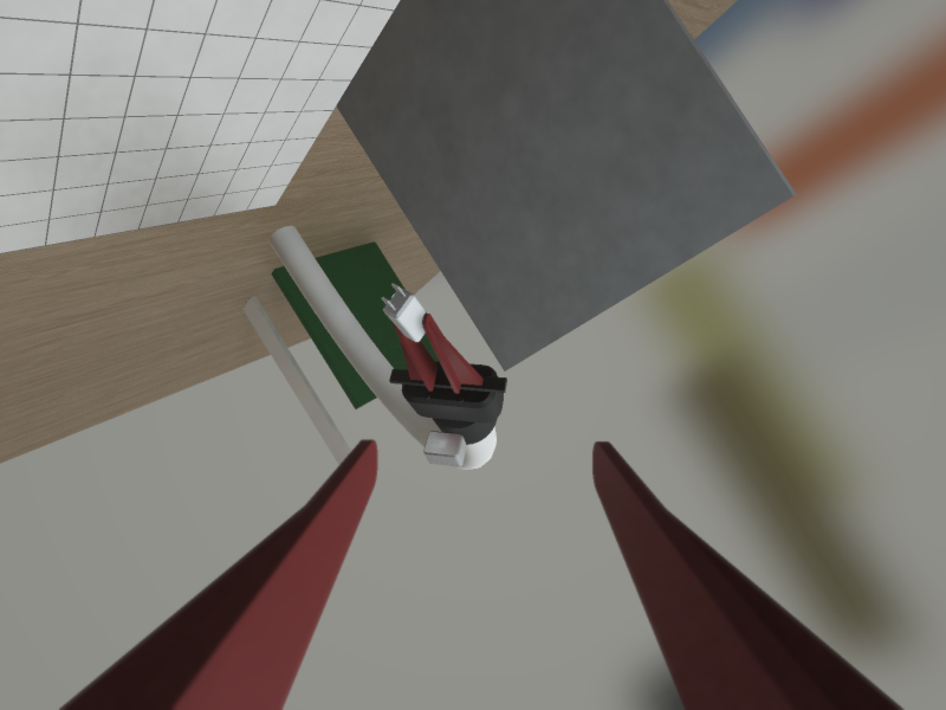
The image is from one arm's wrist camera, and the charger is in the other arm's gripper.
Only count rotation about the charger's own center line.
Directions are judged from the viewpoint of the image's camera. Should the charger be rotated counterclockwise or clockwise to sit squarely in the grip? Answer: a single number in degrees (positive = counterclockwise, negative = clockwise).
25
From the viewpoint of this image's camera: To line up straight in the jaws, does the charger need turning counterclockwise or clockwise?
counterclockwise
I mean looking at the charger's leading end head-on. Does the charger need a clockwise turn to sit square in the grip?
no
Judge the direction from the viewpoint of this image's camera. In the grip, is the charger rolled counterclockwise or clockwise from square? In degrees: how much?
25 deg clockwise
